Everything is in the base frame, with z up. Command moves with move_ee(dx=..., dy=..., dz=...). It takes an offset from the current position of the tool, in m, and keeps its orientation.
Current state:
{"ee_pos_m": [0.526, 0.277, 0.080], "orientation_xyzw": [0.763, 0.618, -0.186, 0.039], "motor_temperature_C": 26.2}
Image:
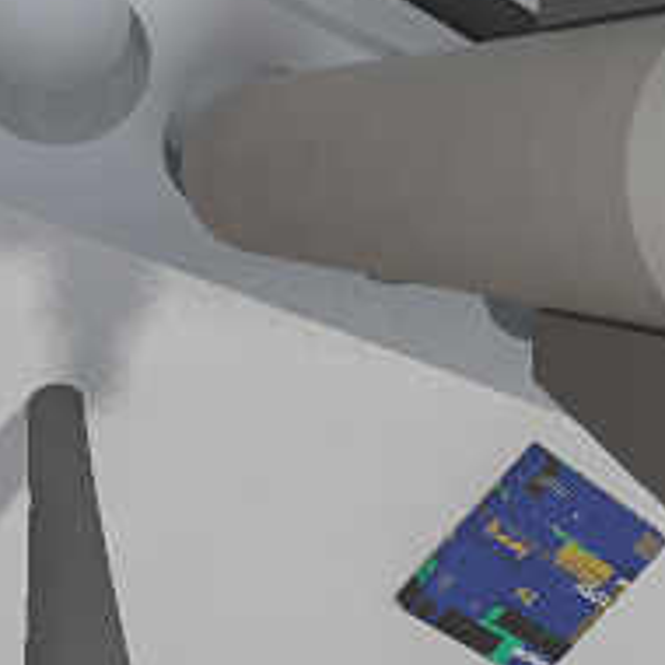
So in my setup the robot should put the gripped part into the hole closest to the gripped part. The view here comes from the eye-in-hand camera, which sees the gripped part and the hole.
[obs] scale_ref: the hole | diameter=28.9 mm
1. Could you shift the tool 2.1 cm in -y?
move_ee(dx=0.000, dy=-0.021, dz=0.000)
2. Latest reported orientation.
[0.763, 0.618, -0.186, 0.039]
